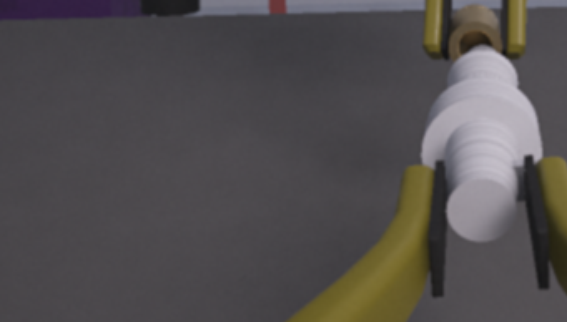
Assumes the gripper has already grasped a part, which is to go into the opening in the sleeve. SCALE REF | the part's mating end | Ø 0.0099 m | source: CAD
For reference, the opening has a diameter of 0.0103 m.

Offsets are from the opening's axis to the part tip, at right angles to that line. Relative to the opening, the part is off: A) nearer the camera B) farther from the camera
A
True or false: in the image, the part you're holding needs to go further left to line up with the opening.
True
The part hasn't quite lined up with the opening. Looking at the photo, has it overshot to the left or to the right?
It has overshot to the right.
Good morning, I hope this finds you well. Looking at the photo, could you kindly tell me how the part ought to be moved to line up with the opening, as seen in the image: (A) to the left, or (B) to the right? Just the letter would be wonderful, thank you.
A
